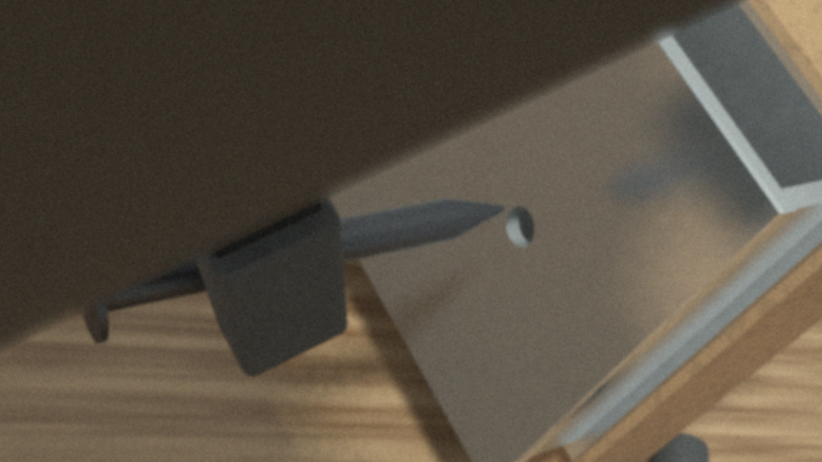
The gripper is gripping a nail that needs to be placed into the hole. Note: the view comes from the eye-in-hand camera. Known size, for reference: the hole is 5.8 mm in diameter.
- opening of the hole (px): [520, 226]
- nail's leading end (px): [503, 208]
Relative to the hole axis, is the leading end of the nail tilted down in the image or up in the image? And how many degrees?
up, 1°
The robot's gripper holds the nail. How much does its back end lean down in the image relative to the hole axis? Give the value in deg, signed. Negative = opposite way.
+1
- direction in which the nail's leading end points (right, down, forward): [0.90, -0.23, 0.38]
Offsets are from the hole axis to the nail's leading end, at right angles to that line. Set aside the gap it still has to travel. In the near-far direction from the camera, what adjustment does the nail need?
Move it farther from the camera.
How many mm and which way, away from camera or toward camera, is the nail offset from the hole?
8.2 mm toward the camera.
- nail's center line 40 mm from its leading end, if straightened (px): [237, 258]
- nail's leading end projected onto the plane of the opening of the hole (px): [557, 198]
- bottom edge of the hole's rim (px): [523, 246]
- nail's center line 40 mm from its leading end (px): [209, 267]
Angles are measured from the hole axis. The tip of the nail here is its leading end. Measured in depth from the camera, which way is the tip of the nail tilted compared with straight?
Toward the camera
